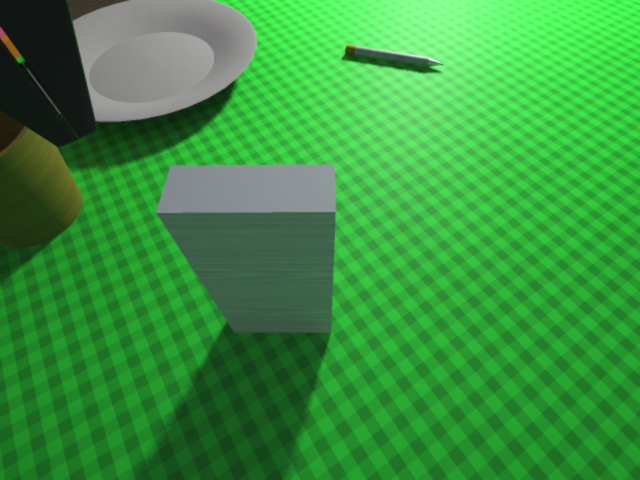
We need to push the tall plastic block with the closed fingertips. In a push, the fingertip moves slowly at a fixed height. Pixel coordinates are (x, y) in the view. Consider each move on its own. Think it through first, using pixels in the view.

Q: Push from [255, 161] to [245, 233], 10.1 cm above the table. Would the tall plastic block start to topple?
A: Center of mass: [271, 270]
The push is 10.1 cm up, and the edge of the base is 1.1 cm past the center of mass.
Tipping takes table friction over about 0.1, and most tables have more.
Answer: Yes.

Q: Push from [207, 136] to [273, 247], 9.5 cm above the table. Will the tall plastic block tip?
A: Center of mass: [271, 270]
The push is 9.5 cm up, and the edge of the base is 1.2 cm past the center of mass.
Tipping takes table friction over about 0.1, and most tables have more.
Answer: Yes.
